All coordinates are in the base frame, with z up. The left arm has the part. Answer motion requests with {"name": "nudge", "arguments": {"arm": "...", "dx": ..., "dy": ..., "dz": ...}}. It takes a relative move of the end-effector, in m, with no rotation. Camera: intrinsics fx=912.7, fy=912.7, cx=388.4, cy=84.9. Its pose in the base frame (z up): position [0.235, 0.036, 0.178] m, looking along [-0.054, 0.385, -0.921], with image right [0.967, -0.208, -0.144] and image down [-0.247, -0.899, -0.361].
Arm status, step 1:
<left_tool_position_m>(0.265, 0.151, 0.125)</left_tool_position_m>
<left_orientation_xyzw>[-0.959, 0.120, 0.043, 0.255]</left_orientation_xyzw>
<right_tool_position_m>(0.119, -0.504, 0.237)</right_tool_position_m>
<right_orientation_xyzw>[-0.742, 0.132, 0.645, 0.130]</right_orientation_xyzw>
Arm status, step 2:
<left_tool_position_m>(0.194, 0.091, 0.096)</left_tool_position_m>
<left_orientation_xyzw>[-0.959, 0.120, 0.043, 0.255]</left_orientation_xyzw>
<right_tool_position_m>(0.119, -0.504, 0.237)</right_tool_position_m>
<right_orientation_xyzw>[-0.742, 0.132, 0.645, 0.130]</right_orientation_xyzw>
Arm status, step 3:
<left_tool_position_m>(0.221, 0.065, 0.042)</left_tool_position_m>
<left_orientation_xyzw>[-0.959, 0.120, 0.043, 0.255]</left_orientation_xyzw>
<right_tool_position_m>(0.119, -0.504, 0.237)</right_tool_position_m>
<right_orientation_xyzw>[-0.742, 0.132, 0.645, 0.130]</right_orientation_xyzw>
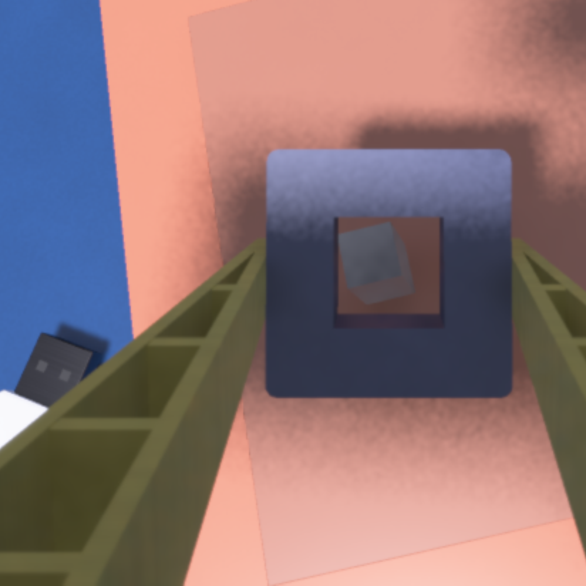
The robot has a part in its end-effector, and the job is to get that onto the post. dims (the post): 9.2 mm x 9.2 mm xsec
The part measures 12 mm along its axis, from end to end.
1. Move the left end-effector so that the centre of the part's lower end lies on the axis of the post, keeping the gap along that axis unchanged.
{"name": "nudge", "arguments": {"arm": "left", "dx": -0.004, "dy": 0.004, "dz": 0.000}}

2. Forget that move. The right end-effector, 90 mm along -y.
{"name": "nudge", "arguments": {"arm": "right", "dx": 0.000, "dy": -0.090, "dz": 0.000}}
